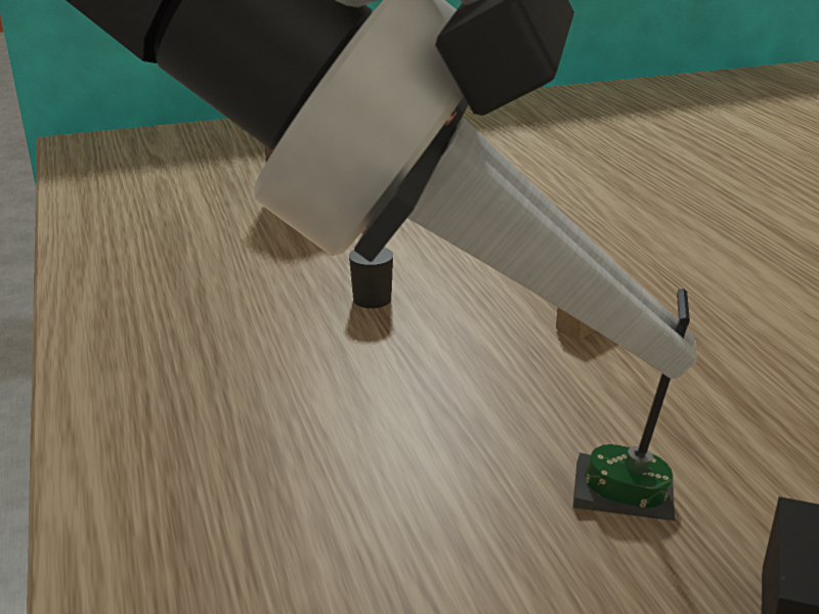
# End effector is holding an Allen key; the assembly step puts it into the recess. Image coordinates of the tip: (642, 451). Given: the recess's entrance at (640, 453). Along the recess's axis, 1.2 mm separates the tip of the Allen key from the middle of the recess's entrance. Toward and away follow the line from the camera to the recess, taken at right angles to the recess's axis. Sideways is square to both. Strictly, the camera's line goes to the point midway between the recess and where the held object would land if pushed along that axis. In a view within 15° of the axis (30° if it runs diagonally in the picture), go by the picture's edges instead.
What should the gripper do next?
It's lined up and straight, so push it straight in.
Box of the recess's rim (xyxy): [635, 450, 645, 457]
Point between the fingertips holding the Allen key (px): (686, 358)
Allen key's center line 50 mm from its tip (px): (682, 325)
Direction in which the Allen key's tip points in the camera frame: [-0.13, 0.85, 0.50]
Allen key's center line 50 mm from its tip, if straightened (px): (682, 326)
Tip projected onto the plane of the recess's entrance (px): (641, 454)
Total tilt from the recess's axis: 0.1 degrees
